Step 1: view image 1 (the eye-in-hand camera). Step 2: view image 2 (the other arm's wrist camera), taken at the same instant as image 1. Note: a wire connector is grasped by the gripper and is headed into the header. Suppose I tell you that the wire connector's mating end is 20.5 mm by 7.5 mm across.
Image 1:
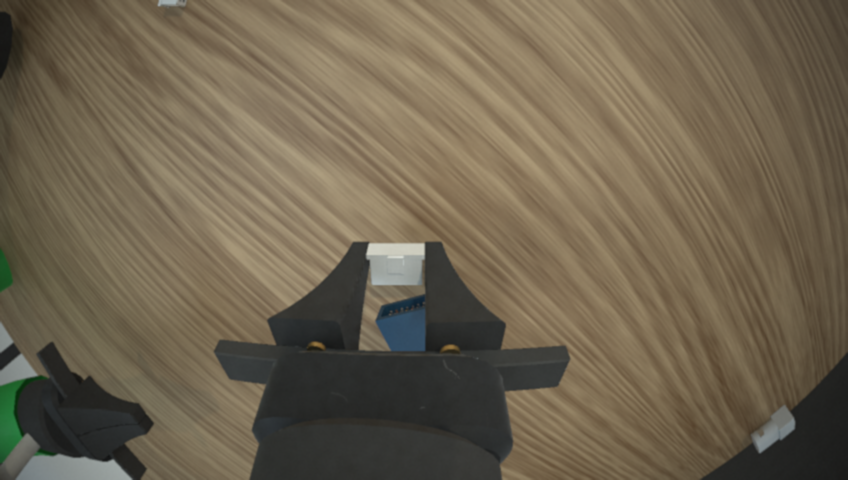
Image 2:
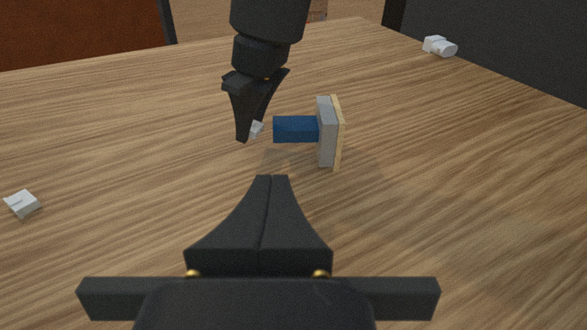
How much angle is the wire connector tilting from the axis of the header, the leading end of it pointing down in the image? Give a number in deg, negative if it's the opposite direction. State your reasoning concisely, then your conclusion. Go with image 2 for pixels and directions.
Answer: Leading end at [260, 131]
10 mm back along its center line: [249, 127]
If it were straight, that would be at [248, 131]
The difference has a component of 4.0 px up in the image
At about 1.13 px/mm, that's 4.0 / 1.13 = 3.5 mm
Its rear end leans asin(3.5 / 10) = 20° that way, so its leading end points down in the image
Answer: 20
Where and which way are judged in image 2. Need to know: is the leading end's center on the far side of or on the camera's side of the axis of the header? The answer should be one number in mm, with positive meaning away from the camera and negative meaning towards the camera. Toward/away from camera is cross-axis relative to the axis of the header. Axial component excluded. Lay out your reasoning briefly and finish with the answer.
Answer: Image 2: leading end at [260, 131], header at [272, 129]
Image 1: leading end at [397, 279], header at [405, 306]
Let g be the gap along the axis, d the offset away from image 2's camera, and s the offset downward in image 2
s ≈ 2.0 mm
In image 2 it looks 11.3 mm out along the axis: 1.0 g = 11.3
In image 1 it looks 1.7 mm across the axis (right is positive): 0.98 d - 0.2 s = 1.7
Solving: g = 11.3 mm, d = 2.1 mm
Answer: 2.1
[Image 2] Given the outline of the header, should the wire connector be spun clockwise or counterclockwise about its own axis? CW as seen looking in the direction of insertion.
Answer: clockwise
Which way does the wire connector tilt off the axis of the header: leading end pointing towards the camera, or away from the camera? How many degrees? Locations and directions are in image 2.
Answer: 14° towards
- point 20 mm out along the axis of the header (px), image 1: [386, 264]
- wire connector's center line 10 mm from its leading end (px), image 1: [396, 259]
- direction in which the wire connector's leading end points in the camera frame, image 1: [0.00, 0.85, 0.53]
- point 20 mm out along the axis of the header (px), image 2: [250, 129]
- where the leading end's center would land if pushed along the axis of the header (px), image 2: [272, 131]
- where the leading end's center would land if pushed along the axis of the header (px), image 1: [407, 302]
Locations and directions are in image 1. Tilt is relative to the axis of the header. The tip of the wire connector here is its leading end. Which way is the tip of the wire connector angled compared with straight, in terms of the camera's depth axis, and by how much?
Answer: Away from the camera, 18°
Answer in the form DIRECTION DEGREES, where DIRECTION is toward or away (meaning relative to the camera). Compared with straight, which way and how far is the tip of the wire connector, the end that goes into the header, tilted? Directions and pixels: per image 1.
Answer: away 18
